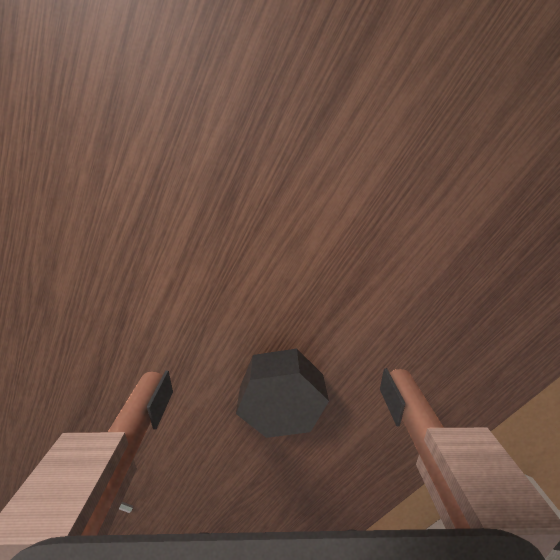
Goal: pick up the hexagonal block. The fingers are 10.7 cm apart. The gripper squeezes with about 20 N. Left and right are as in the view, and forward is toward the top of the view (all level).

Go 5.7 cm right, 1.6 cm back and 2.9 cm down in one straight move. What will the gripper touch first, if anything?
The hexagonal block
